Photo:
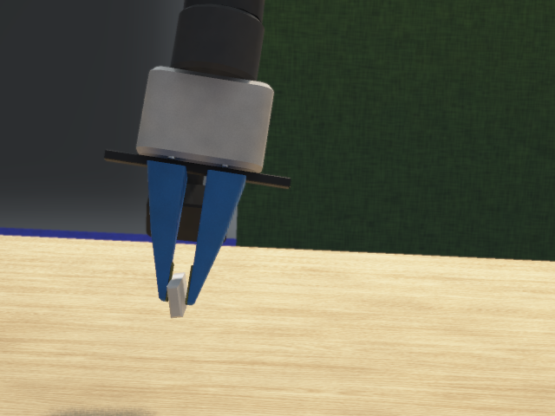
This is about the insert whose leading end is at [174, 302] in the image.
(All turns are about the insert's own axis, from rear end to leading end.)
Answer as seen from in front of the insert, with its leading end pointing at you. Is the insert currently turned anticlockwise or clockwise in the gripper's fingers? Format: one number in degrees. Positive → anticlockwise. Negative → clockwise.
16
